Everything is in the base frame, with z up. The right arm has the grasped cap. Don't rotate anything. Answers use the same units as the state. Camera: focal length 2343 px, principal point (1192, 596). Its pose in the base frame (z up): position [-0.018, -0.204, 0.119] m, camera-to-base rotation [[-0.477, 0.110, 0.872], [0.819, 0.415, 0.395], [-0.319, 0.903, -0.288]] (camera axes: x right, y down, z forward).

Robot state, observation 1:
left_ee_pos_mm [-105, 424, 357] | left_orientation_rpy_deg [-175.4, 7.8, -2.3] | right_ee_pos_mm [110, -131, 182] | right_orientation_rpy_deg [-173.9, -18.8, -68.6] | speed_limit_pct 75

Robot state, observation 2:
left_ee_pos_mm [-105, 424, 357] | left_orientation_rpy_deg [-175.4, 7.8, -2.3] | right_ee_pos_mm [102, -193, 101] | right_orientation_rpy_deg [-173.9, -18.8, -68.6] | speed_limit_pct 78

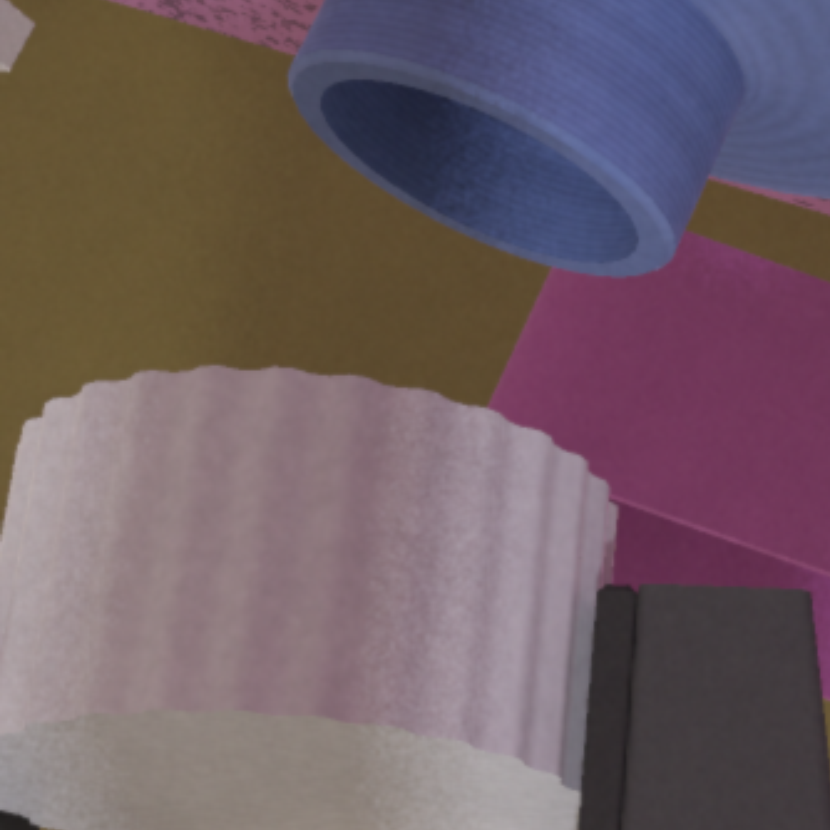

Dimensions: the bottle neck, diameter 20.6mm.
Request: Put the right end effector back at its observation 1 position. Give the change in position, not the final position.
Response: [8, 62, 81]
